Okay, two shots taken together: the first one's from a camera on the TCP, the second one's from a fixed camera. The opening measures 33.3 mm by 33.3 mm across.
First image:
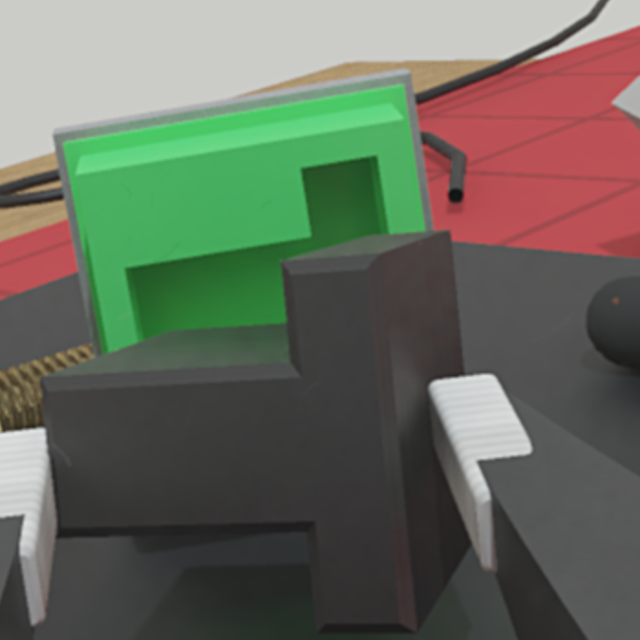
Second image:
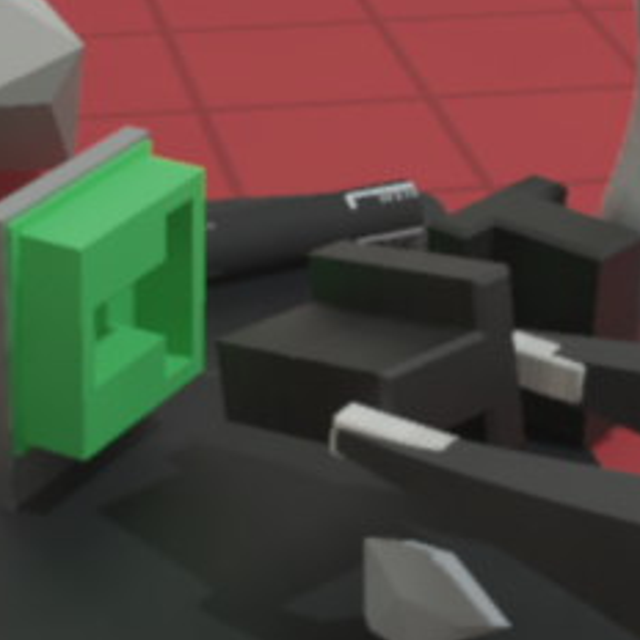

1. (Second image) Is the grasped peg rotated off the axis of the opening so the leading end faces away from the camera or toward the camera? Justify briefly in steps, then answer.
If it were straight, the grasped peg would be seen about 65° from end-on
It's seen about 45° from end-on
Its tail end leans 65 - 45 = 20° toward the camera, so its leading end points away from the camera
Answer: away
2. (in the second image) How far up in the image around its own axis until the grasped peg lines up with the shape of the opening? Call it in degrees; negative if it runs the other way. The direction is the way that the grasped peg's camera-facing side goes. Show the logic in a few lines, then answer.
Across its leading end, its midline runs from [273, 270] to [293, 431]
Matched to the opening, that would run from [270, 271] to [295, 430]
So it's rolled about 2° up in the image
Answer: -2
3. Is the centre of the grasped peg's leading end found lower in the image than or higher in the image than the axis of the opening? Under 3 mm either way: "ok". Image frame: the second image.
ok
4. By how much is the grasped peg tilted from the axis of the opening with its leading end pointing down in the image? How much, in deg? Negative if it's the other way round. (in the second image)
+2
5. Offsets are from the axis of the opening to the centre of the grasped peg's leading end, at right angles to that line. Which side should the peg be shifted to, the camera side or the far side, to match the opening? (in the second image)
The camera side, 5.0 mm.
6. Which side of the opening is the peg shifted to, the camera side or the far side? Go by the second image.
The far side, 5.0 mm.
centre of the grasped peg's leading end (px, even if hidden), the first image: [319, 386]
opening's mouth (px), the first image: [265, 305]
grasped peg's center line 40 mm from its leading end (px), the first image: [216, 450]
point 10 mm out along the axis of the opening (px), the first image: [270, 327]
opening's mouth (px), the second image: [145, 312]
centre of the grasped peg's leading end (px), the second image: [283, 352]
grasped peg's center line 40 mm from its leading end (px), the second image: [450, 386]
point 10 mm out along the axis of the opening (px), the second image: [193, 325]
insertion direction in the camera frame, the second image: [-0.85, -0.25, 0.46]
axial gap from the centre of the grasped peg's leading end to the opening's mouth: 26.1 mm
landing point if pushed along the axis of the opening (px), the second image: [157, 318]
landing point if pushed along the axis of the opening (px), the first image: [301, 321]
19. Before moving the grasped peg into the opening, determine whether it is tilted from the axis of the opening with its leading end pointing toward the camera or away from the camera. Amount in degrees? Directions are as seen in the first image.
away, 14°
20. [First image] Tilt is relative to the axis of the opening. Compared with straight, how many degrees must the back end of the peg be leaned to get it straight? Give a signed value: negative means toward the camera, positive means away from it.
+14°
